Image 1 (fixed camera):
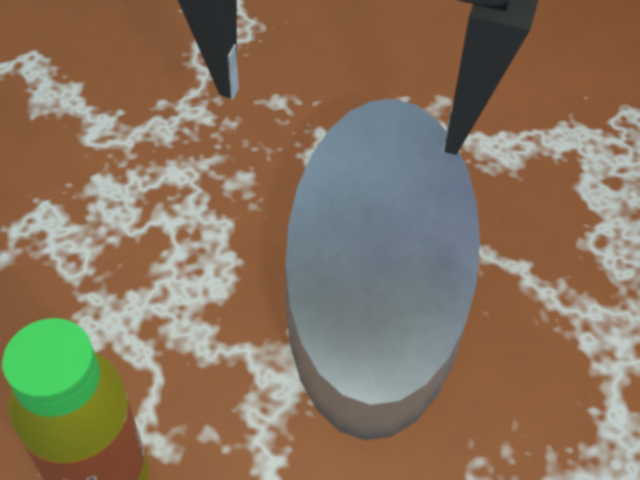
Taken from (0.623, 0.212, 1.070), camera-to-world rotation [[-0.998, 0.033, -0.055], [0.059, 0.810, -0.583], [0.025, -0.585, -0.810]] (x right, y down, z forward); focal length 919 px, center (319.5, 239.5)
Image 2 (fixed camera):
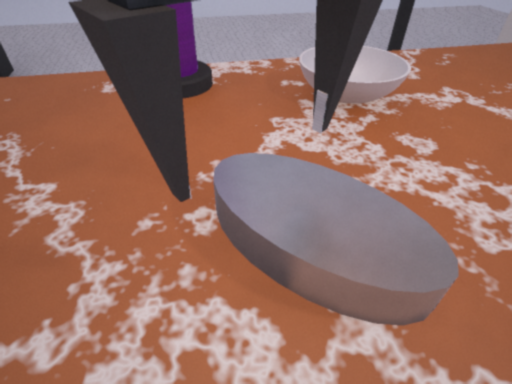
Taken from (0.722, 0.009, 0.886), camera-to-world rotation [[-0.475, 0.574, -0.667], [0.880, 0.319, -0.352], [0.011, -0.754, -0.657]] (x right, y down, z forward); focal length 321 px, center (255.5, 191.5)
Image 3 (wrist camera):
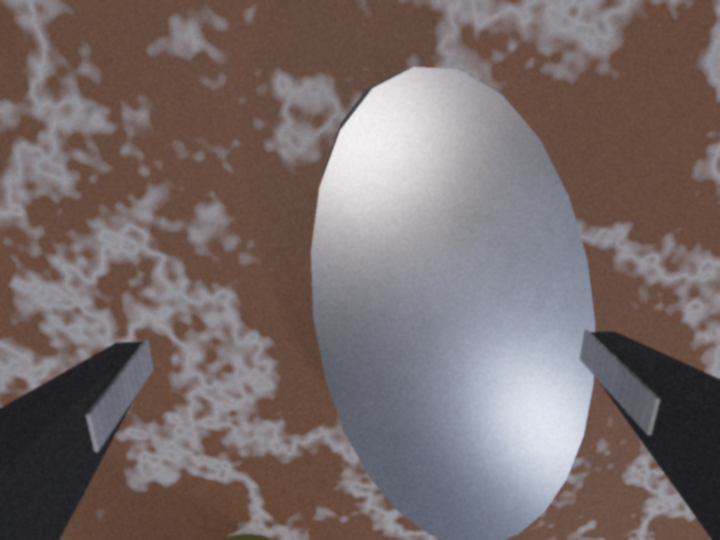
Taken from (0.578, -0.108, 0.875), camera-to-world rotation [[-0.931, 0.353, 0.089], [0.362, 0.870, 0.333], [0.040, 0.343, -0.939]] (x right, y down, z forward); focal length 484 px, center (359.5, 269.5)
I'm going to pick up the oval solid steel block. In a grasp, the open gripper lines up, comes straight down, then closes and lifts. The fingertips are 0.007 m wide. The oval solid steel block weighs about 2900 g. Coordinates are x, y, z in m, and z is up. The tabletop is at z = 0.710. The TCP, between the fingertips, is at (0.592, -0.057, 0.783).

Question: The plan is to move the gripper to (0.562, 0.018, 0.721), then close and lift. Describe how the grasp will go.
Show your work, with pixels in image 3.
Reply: Open fingertips: (381, 407) and (622, 400)
Their height above the table: 0.011 m
Way in: a finger hits the oval solid steel block at (384, 457).
Answer: A finger hits the oval solid steel block on the way in.
